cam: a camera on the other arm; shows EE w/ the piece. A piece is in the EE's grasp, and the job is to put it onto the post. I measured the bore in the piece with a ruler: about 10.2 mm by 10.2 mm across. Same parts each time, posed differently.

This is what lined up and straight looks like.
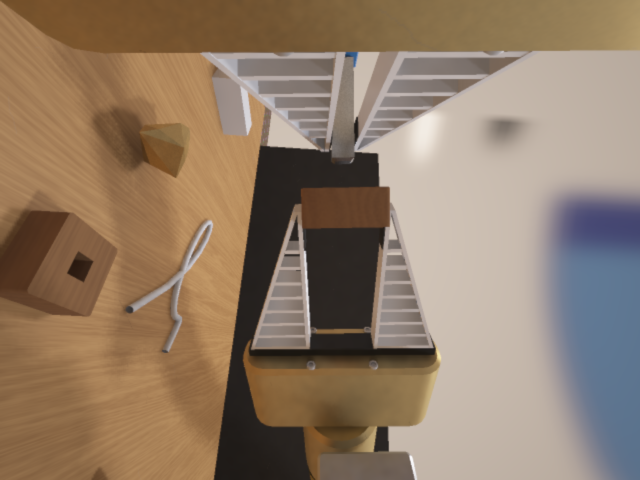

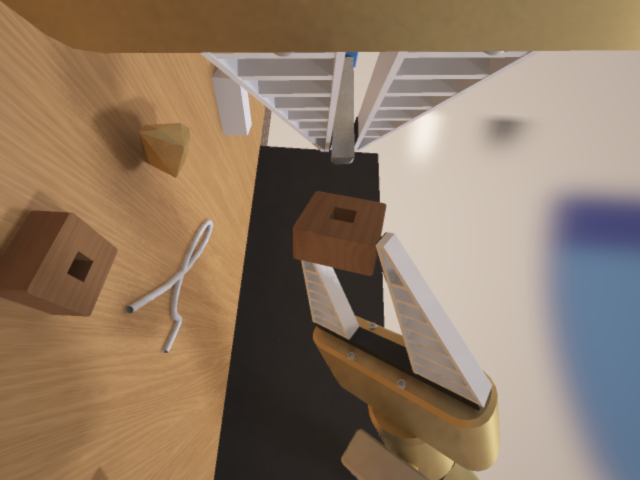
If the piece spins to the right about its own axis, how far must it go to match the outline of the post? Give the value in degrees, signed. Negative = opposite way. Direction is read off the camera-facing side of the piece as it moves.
14
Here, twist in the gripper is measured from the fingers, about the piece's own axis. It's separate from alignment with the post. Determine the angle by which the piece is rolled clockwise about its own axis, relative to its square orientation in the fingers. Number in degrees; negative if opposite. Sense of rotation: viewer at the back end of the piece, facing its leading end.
28
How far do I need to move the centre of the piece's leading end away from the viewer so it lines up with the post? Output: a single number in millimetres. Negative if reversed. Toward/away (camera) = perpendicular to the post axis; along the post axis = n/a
4.4
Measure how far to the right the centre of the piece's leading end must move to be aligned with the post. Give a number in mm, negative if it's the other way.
-0.1
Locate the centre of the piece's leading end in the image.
(343, 214)
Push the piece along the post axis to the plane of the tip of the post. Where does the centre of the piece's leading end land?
(342, 160)

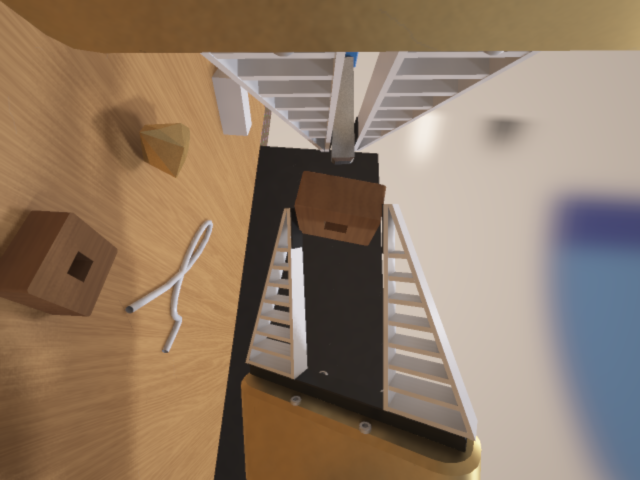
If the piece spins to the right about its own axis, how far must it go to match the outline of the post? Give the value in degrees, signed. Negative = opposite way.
1
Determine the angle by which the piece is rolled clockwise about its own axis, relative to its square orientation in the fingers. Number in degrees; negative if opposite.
29
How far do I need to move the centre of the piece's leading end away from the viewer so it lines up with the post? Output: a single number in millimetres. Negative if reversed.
-4.7
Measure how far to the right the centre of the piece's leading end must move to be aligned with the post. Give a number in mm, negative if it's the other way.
0.6
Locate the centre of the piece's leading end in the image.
(341, 196)
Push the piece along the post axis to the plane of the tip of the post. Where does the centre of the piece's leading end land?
(341, 164)

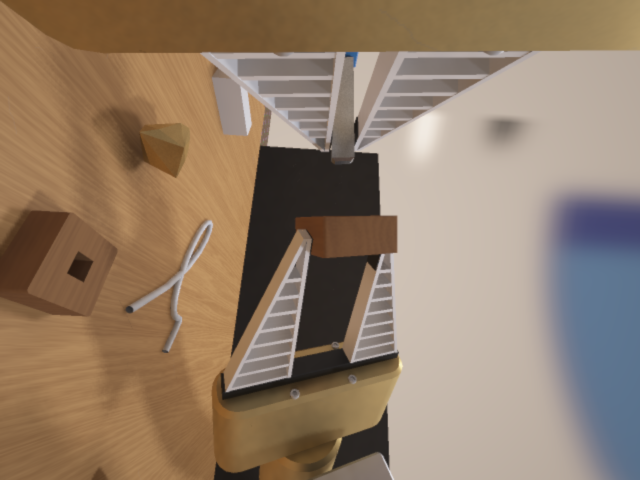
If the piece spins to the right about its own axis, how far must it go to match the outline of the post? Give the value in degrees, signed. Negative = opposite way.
-24
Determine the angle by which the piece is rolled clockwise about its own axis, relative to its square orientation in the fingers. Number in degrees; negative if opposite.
0
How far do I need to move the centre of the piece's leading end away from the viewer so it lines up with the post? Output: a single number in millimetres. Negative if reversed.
-0.2
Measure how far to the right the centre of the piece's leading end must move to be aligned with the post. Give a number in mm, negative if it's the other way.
0.0
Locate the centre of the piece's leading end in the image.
(343, 216)
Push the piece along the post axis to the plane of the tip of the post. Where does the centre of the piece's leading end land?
(342, 162)

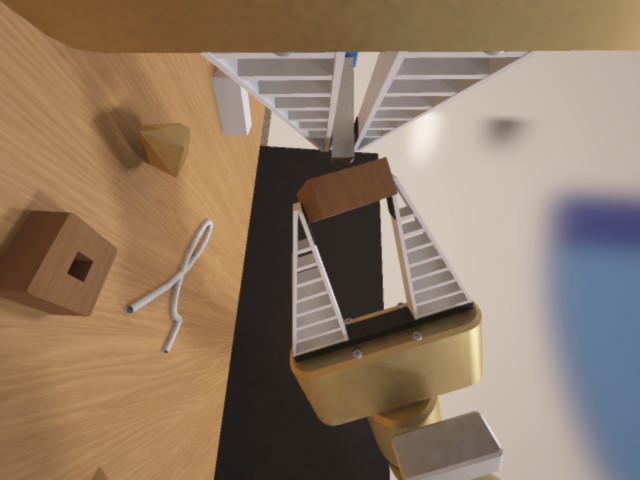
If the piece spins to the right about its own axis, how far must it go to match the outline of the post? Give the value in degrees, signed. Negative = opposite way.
-14
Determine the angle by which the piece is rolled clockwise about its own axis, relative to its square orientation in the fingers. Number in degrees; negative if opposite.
14
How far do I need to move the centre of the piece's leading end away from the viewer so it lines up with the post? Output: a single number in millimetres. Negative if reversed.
-1.3
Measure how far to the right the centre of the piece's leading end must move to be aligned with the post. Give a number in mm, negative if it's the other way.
2.5
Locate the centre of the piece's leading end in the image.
(337, 177)
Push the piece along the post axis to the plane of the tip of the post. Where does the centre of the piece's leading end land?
(336, 163)

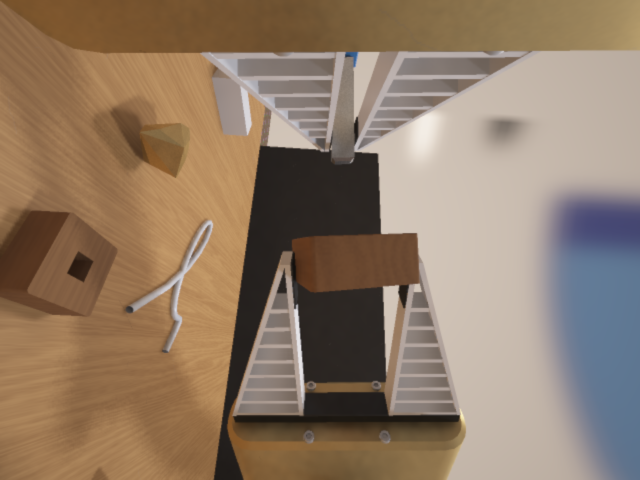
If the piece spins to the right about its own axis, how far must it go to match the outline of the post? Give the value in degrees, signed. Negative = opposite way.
-15
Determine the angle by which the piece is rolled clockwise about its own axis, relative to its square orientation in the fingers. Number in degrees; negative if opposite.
15
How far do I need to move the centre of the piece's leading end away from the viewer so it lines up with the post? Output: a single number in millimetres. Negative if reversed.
27.7
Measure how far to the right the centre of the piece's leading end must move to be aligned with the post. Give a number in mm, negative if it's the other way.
-1.6
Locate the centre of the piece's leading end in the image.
(347, 236)
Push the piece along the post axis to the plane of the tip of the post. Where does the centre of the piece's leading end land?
(346, 146)

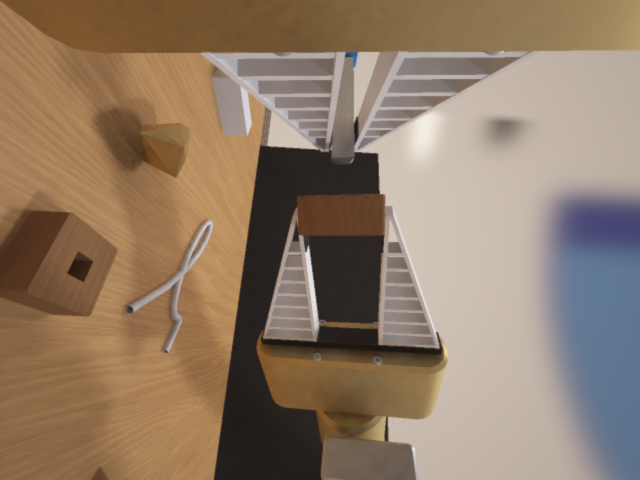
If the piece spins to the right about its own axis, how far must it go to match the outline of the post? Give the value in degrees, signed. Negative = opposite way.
7
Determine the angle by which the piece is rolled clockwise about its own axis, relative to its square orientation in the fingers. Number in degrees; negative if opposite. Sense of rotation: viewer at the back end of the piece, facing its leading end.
0
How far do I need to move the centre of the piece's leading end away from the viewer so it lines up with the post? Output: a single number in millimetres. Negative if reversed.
-0.2
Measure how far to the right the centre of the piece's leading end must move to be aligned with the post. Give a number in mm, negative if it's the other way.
0.0
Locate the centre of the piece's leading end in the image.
(342, 194)
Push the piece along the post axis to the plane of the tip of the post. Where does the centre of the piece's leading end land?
(342, 162)
